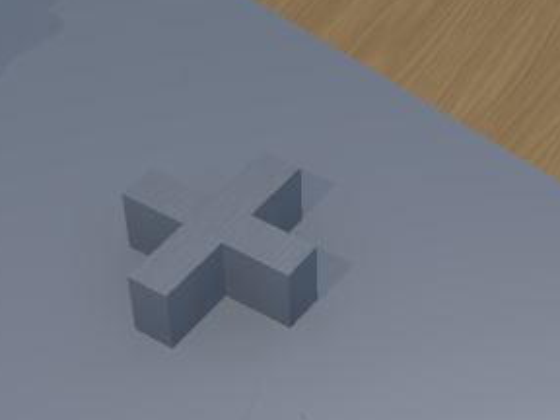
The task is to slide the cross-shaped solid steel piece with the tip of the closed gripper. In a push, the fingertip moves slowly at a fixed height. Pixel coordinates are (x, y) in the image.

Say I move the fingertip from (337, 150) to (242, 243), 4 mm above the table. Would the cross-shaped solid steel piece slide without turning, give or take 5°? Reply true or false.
true
